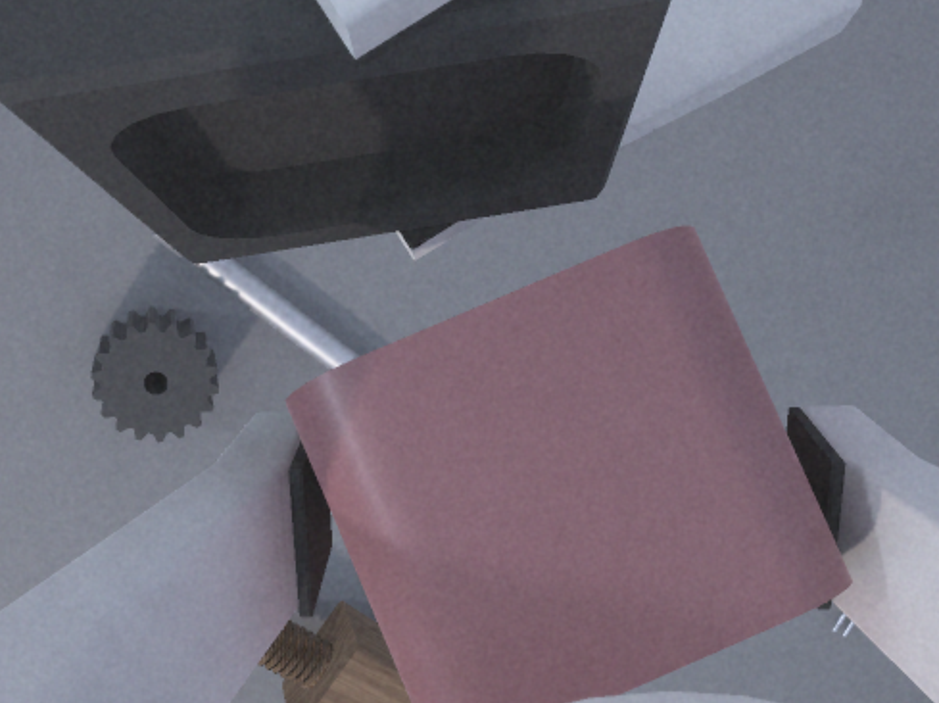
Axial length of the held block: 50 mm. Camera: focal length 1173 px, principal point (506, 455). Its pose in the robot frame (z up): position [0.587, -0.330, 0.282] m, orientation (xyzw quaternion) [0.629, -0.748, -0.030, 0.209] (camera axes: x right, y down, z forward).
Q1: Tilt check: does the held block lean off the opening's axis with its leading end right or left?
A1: Left
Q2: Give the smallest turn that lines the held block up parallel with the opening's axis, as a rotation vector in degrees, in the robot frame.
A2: [-5, -4, -12]
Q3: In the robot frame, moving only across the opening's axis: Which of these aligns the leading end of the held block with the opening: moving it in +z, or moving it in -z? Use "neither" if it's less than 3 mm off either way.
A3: +z
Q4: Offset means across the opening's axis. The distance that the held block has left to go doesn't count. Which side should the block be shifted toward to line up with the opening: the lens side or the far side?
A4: the lens side
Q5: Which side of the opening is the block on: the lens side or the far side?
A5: the far side
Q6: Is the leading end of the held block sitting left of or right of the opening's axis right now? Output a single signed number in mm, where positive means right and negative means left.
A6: 12.4
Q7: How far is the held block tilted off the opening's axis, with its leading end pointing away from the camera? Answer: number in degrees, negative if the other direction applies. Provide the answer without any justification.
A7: 1
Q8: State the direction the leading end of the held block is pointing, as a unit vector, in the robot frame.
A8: [0.88, 0.18, -0.44]
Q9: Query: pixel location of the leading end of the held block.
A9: (491, 340)
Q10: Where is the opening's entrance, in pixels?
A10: (373, 162)
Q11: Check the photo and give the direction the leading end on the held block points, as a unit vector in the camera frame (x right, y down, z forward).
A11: [-0.40, -0.92, 0.06]
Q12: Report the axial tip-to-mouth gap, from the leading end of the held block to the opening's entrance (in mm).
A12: 25.8 mm
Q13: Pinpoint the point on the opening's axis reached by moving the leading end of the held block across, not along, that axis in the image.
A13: (403, 343)
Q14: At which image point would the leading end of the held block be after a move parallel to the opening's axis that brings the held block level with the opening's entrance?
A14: (462, 170)
